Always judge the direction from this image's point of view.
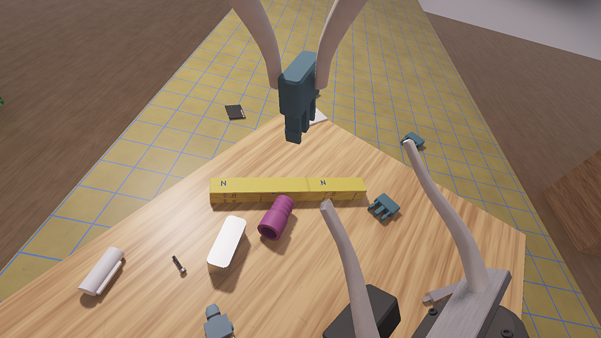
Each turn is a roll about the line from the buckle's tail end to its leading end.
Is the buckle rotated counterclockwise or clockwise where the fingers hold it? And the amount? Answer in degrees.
Clockwise, 21.9°

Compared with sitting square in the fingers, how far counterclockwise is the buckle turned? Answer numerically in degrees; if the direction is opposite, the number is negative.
-21.9
